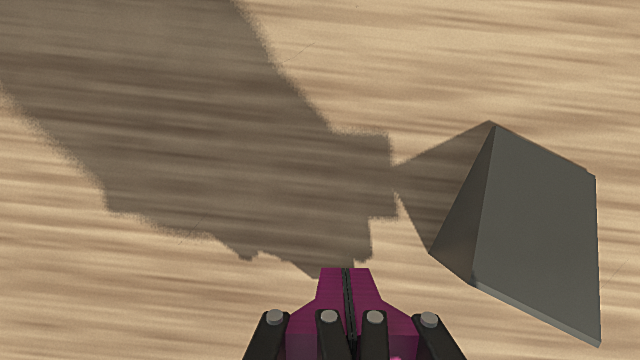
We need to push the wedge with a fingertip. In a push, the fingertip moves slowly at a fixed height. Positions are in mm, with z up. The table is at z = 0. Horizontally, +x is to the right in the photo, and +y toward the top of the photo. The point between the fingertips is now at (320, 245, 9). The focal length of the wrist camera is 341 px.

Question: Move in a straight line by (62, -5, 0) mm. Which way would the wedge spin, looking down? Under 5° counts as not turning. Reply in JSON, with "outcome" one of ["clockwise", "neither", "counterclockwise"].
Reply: {"outcome": "counterclockwise"}

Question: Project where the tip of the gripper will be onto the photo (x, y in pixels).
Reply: (516, 298)

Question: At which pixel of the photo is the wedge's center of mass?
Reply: (517, 238)

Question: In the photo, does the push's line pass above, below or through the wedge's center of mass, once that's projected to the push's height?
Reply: Below it

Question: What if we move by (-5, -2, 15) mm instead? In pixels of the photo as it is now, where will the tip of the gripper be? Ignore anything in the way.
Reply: (332, 308)

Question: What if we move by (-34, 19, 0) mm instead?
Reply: (248, 232)

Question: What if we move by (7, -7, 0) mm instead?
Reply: (364, 303)

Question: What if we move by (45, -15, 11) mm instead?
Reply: (484, 340)

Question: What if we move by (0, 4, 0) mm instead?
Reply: (344, 274)
